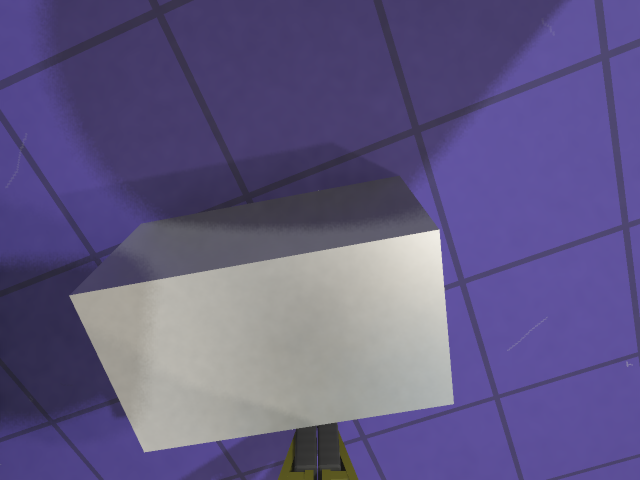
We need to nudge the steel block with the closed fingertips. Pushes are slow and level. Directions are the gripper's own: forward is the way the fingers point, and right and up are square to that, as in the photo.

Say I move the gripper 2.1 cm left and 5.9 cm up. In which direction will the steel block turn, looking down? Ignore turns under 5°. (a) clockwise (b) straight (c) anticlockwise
a

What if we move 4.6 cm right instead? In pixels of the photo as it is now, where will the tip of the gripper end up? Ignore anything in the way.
[466, 417]

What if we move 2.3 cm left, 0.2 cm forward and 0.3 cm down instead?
[242, 423]

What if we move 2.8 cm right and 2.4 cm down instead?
[401, 475]
